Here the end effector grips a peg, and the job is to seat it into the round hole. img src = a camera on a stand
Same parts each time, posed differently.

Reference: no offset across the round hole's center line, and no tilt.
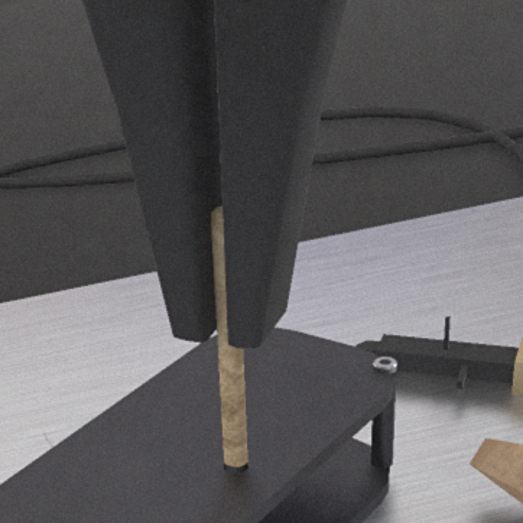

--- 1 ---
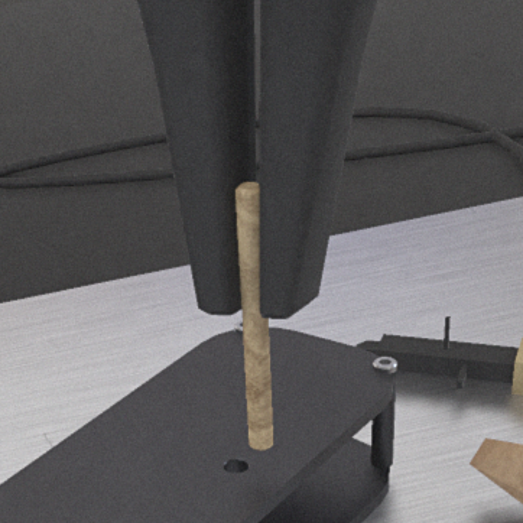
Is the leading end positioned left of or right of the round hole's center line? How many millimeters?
5.0 mm right

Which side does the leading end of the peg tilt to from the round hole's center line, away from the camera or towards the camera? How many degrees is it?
1° away

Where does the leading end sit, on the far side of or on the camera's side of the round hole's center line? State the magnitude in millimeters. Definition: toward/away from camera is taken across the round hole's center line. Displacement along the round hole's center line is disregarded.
1.8 mm to the camera's side
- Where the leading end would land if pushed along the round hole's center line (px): (262, 470)

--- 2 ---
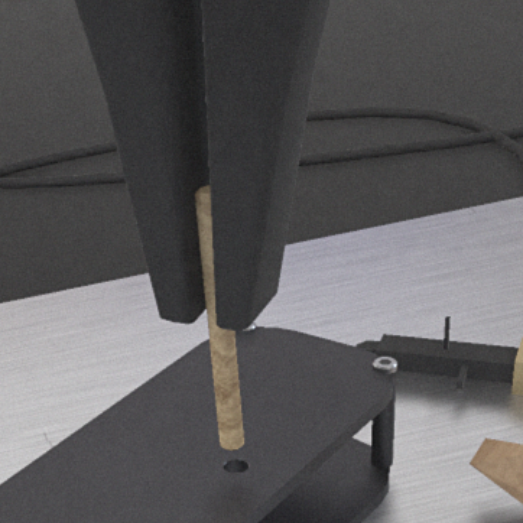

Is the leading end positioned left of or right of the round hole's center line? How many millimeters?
0.6 mm left

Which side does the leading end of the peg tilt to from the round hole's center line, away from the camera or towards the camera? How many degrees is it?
2° away

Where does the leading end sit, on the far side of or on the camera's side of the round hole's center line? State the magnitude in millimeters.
1.3 mm to the camera's side
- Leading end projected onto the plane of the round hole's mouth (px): (233, 469)

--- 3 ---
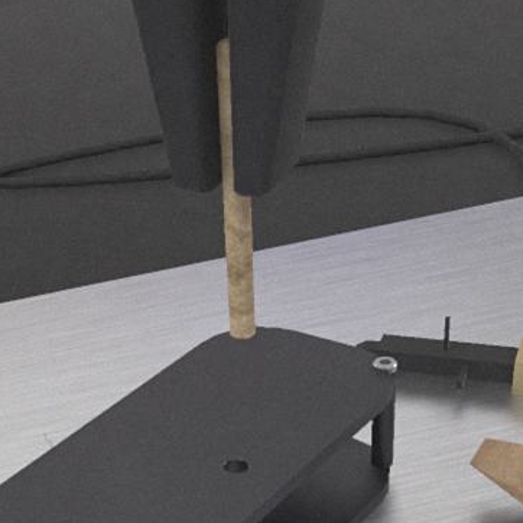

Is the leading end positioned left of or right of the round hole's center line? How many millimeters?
2.3 mm right

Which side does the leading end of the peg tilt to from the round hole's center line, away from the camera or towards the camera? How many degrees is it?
0°

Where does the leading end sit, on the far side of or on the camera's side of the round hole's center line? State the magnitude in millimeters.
0.9 mm to the camera's side
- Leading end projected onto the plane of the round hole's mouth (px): (248, 467)

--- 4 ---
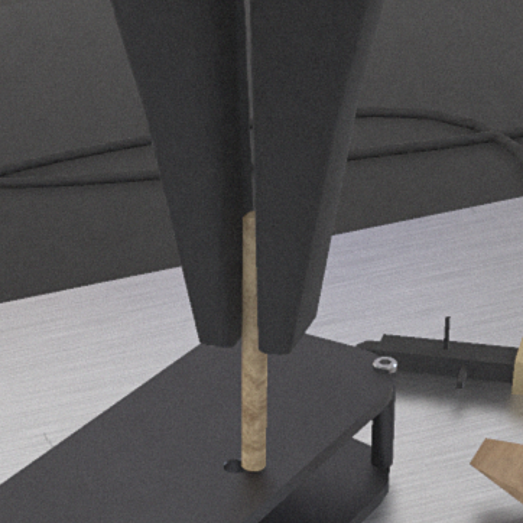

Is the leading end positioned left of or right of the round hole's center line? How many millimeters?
3.3 mm right

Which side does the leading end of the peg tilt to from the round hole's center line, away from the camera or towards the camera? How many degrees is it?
1° away

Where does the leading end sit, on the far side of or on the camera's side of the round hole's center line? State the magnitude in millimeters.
1.0 mm to the camera's side
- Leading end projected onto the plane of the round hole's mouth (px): (253, 468)

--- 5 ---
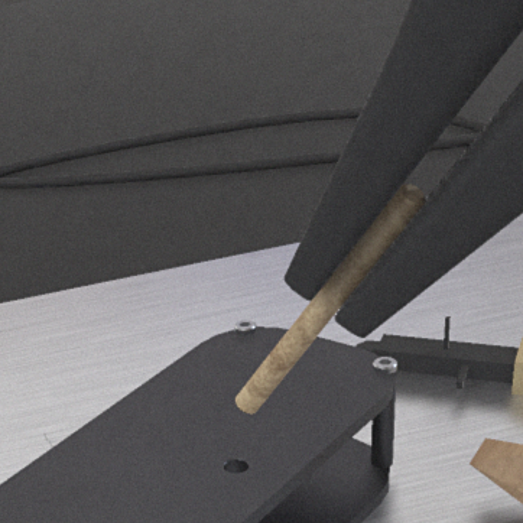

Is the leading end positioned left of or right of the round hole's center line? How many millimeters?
2.1 mm right

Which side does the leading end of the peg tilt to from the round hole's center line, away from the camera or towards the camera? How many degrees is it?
13° away

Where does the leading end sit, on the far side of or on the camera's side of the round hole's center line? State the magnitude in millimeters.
3.8 mm to the camera's side
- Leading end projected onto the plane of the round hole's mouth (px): (247, 476)

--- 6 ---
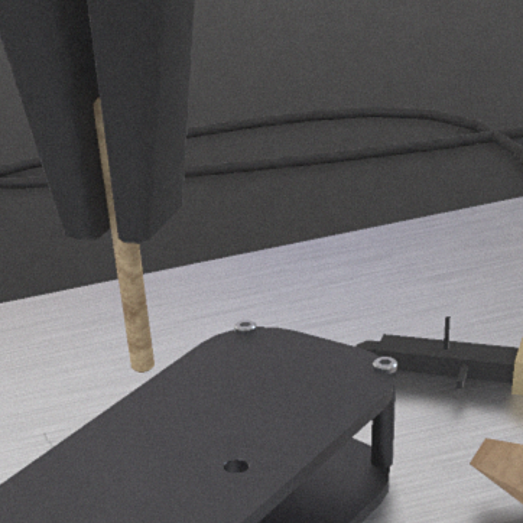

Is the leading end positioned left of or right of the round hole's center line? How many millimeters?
16.6 mm left

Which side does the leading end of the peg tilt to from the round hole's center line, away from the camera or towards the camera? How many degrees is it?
1° away

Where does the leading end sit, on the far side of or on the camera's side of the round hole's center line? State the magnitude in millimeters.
5.1 mm to the far side
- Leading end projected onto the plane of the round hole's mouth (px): (151, 457)

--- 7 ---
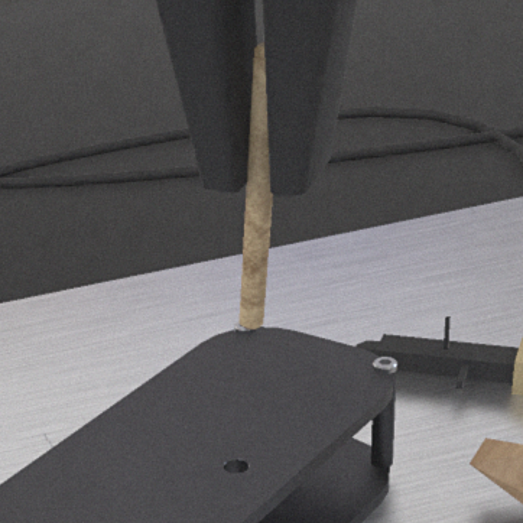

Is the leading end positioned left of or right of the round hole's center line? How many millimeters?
4.0 mm right

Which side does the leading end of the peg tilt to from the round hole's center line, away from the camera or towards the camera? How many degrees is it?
4° away

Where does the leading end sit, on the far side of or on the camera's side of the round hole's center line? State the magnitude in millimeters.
7.2 mm to the far side
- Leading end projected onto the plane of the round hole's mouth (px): (255, 444)
